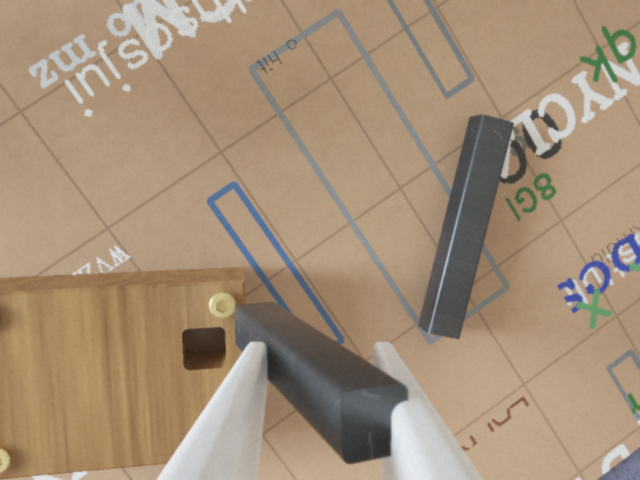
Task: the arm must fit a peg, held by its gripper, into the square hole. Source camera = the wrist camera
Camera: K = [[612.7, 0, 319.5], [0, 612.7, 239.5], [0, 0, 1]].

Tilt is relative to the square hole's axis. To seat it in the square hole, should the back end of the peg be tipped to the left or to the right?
left
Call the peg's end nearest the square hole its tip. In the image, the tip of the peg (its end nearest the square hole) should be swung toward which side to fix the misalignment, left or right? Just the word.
right
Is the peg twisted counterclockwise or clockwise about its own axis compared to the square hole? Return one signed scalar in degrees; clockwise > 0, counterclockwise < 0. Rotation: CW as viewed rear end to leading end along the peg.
0
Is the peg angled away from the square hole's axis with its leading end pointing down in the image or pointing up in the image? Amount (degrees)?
1 degree down
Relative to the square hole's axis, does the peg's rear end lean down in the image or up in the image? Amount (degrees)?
1 degree up
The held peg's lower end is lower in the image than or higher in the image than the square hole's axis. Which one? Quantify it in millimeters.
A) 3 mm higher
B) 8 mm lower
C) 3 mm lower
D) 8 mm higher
D
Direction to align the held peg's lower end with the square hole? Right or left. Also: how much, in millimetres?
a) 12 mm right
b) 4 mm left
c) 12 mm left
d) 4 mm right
c
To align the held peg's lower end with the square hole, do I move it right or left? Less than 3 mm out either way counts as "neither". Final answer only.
left
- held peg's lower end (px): (256, 324)
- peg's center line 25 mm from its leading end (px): (291, 353)
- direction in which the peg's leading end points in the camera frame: [-0.36, -0.09, 0.93]
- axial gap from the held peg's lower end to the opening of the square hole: 10 mm
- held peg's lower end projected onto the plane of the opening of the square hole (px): (253, 314)
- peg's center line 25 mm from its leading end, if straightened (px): (264, 358)
